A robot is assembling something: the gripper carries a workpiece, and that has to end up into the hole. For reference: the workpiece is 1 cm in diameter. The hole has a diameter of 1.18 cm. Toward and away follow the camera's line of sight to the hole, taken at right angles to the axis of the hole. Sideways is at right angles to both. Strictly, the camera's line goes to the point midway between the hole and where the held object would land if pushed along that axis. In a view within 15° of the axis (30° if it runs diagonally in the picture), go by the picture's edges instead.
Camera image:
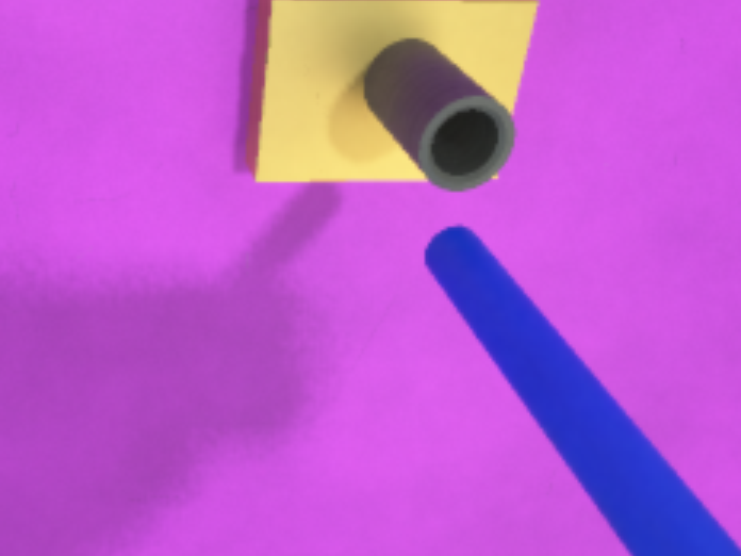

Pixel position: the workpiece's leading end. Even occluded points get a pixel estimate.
[452, 252]
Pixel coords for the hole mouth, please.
[467, 145]
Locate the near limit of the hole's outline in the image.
[447, 122]
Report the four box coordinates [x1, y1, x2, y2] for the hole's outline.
[433, 111, 500, 177]
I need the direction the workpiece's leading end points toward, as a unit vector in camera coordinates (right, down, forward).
[-0.12, -0.58, 0.81]
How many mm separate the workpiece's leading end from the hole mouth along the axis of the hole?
5.7 mm
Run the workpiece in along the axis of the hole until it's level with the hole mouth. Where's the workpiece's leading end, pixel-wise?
[441, 238]
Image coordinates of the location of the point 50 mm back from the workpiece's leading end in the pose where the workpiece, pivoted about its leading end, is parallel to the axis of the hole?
[577, 414]
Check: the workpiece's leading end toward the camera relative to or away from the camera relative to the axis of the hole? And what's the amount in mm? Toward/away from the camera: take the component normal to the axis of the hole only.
away, 11.2 mm
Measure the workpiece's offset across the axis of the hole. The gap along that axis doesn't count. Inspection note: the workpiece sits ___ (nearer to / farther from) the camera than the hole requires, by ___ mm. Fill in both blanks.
Farther from, 11.2 mm
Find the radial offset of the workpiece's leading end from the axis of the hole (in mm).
17.4 mm
